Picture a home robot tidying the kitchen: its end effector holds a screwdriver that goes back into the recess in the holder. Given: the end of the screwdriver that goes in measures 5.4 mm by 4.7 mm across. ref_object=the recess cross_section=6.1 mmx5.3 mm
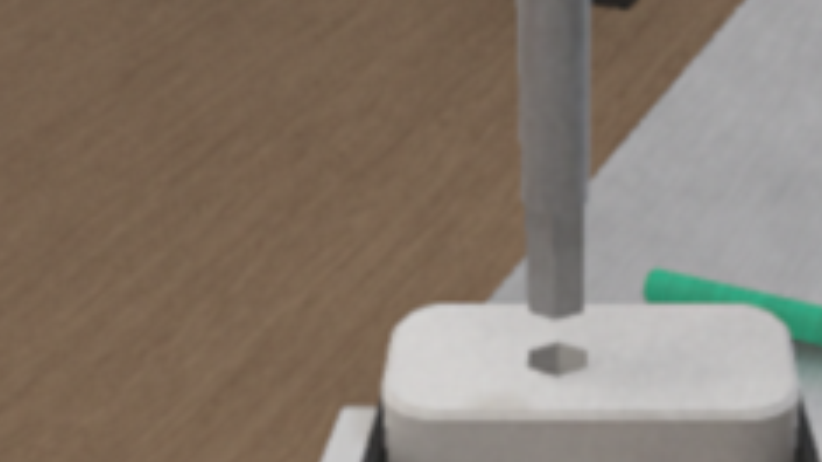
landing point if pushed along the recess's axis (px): (557, 377)
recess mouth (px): (557, 359)
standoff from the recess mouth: 6.9 mm
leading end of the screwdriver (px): (556, 307)
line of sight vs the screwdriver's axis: 61°
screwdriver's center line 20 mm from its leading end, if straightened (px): (553, 80)

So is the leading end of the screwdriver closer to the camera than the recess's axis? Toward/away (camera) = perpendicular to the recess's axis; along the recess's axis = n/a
yes

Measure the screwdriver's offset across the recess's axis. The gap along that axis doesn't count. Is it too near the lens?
Yes

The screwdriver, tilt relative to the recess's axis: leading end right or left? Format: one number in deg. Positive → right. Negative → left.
0
